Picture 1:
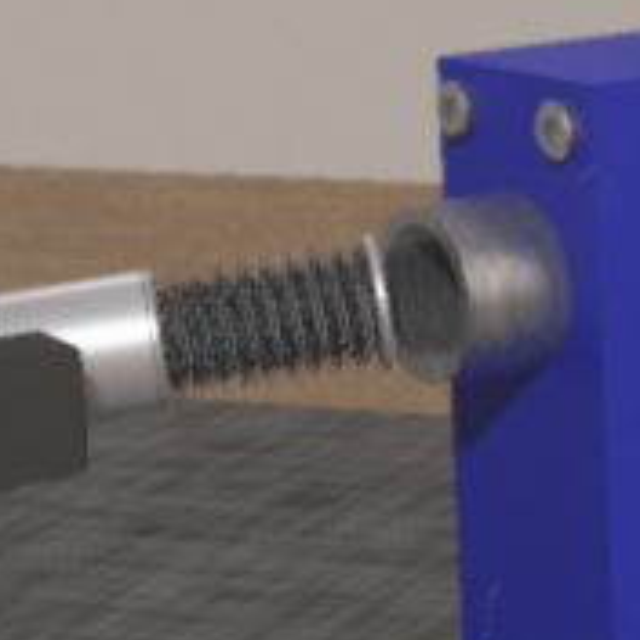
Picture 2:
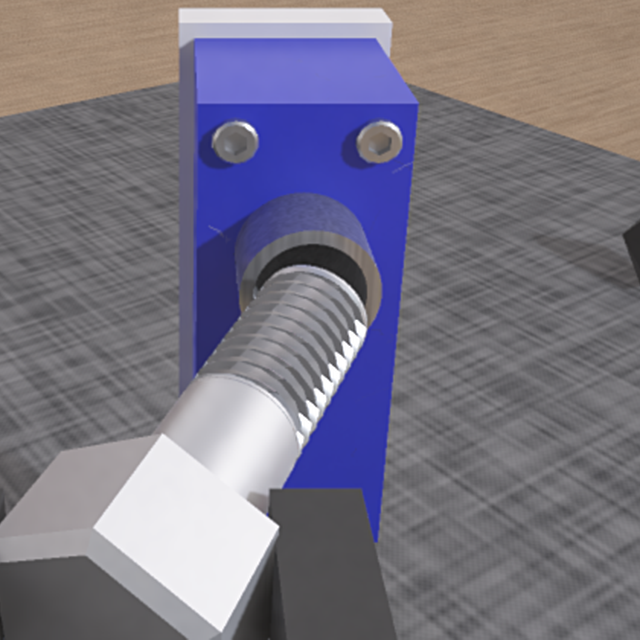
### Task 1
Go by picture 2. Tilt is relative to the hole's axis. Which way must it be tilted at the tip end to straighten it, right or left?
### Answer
left
